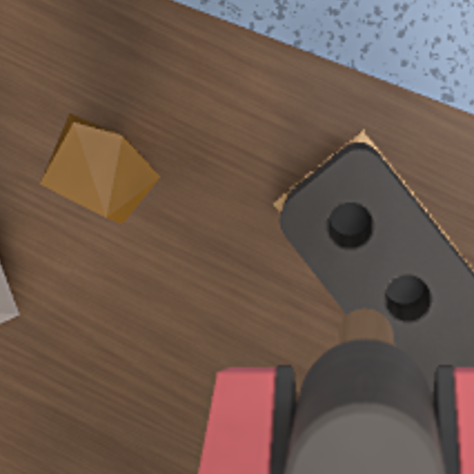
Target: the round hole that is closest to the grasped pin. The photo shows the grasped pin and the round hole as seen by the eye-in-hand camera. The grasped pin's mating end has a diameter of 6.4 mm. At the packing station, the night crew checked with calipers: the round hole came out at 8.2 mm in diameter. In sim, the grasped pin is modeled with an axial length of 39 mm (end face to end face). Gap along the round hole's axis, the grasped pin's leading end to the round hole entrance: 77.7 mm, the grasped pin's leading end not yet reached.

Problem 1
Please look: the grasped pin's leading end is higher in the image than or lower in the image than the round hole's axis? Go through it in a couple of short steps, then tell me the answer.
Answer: Tip at [364, 338], round hole at [350, 225]
Gap along the axis ≈ 77.7 mm
Pushed straight in, it lands at [357, 219]
Its miss has a component of 6.3 px up in the image
Scale that way ≈ 5.65 px/mm
Offset = 6.3 / 5.65 = 1.1 mm
=> higher
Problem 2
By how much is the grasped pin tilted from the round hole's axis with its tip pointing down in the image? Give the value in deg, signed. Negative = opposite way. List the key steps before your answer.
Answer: Tip at [364, 338]
30 mm back along its center line: [364, 441]
If it were straight, that would be at [370, 437]
The difference has a component of 4.1 px down in the image
At about 12.42 px/mm, that's 4.1 / 12.42 = 0.3 mm
Its back end leans asin(0.3 / 30) = 1° that way, so its tip points up in the image
=> -1
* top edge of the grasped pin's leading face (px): [364, 308]
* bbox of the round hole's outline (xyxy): [327, 202, 373, 248]
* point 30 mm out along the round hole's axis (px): [351, 259]
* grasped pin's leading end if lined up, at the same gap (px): [352, 348]
